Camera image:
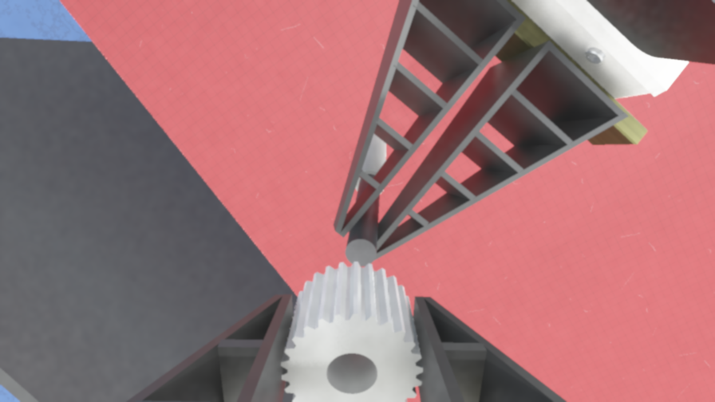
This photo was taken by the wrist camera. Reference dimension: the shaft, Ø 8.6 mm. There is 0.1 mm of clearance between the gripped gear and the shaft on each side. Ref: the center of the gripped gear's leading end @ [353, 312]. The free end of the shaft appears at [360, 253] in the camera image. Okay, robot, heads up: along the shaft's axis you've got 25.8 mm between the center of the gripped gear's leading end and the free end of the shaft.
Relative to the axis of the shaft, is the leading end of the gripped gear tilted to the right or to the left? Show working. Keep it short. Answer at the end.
Leading end at [353, 312]
10 mm back along its center line: [352, 343]
If it were straight, that would be at [348, 345]
The difference has a component of 3.5 px to the right
At about 5.19 px/mm, that's 3.5 / 5.19 = 0.7 mm
Its rear end leans asin(0.7 / 10) = 4° that way, so its leading end points to the left
So: Left

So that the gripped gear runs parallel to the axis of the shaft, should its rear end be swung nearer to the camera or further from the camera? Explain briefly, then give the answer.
If it were straight, the gripped gear would be seen about 38° from end-on
It's seen about 35° from end-on
Its rear end leans 38 - 35 = 3° nearer to the camera, so its leading end points further from the camera
So: Further
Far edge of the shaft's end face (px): [359, 266]
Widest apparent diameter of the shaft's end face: 31 px
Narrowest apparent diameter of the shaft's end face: 27 px
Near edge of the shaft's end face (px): [362, 239]
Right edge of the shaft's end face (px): [376, 255]
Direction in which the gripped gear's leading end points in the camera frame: [0.00, -0.34, 0.94]
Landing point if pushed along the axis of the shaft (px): [360, 252]
